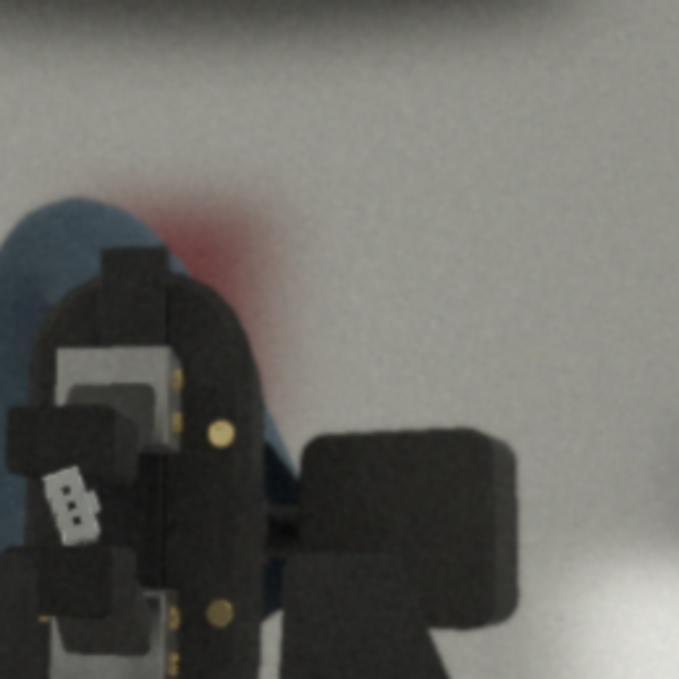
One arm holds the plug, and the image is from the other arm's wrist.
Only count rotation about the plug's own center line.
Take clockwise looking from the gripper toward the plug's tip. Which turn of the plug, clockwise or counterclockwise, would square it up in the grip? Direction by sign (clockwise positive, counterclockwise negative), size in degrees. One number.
-21

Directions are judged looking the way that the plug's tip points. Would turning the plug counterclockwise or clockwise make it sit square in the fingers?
Counterclockwise

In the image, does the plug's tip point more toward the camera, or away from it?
Toward

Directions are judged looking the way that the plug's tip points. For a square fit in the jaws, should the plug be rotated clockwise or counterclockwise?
Counterclockwise

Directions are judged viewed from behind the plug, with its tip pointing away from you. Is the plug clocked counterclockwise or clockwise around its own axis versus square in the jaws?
Clockwise
